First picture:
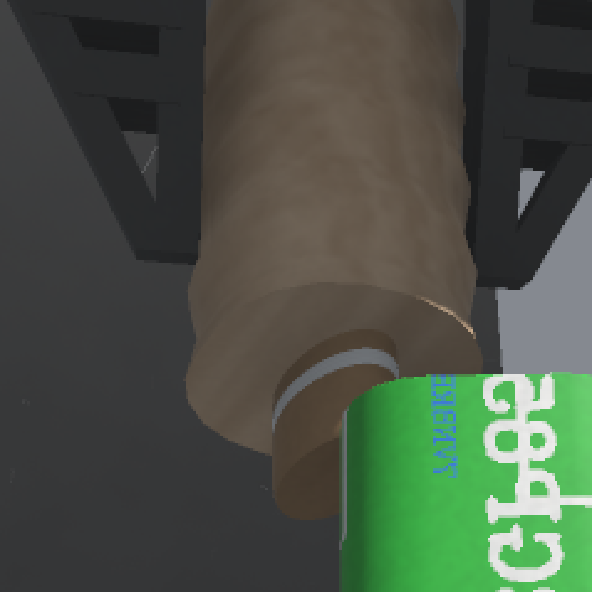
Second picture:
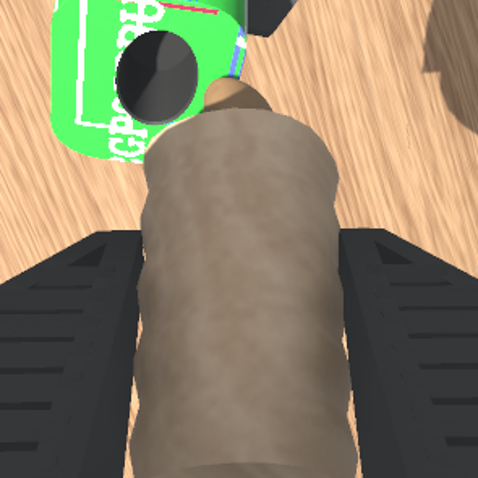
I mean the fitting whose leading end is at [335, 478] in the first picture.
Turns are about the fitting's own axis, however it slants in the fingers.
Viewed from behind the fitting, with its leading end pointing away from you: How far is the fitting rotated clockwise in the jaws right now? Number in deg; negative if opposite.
-22

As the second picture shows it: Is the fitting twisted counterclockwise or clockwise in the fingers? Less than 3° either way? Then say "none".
Counterclockwise

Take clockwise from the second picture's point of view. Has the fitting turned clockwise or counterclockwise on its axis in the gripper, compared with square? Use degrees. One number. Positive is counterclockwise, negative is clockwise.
22

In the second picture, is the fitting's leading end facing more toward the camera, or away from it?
Away
